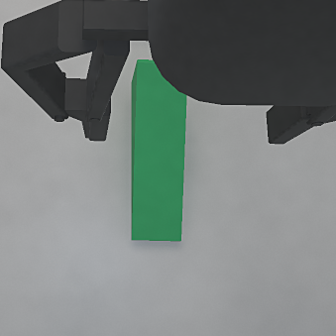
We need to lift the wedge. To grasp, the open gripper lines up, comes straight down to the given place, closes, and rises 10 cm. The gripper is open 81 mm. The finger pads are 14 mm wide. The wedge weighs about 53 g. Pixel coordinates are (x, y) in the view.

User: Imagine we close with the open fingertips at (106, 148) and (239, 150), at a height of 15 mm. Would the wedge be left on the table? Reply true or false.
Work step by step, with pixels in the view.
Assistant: Way in: clear.
The fingers overlap it by 6 mm from their tips.
Width at the pads: 31 mm
Once gripped, the pads press on it head-on.
Weight: about 53 g
Center of mass: (157, 131), 12 mm horizontally from the middle of where it's gripped
The pads can hold that.
Answer: false
